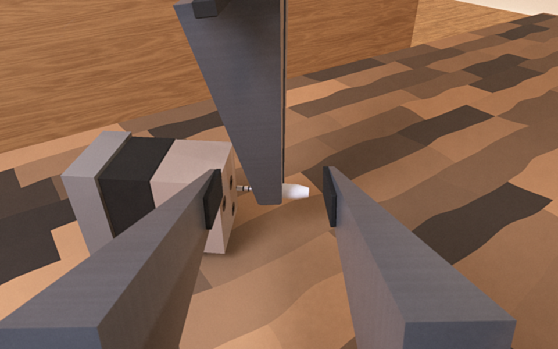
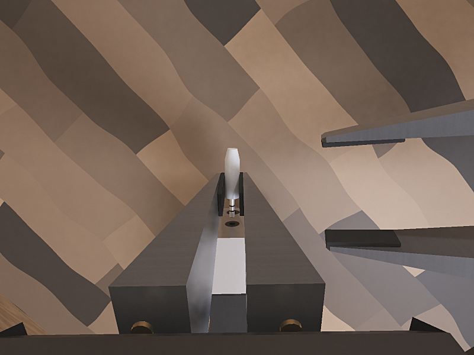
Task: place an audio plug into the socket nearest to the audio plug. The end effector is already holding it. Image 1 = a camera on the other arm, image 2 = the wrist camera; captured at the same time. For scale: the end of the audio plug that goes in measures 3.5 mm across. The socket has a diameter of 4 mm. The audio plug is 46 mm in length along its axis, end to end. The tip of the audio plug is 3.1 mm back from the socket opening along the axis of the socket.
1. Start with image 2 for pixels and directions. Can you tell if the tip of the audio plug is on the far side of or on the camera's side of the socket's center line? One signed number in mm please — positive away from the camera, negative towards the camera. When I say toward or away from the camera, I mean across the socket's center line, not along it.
4.3

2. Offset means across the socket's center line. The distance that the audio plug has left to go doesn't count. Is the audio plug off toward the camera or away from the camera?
away from the camera

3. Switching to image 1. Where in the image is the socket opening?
[231, 182]

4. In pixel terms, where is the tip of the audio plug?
[236, 187]

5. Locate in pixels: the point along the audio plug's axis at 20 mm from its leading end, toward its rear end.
[267, 189]

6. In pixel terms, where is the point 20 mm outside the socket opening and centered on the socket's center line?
[262, 184]

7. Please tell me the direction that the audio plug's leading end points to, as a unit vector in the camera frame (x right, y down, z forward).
[-0.99, -0.06, 0.12]

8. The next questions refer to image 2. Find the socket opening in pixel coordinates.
[232, 223]

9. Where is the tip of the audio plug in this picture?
[231, 217]

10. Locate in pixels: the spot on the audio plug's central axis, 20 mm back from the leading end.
[232, 188]

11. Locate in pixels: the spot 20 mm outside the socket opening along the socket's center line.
[231, 194]

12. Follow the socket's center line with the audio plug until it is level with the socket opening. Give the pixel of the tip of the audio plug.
[231, 221]

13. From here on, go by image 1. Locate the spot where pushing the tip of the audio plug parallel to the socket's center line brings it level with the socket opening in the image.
[231, 187]

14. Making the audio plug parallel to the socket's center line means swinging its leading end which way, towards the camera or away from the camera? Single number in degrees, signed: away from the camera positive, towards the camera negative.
-2
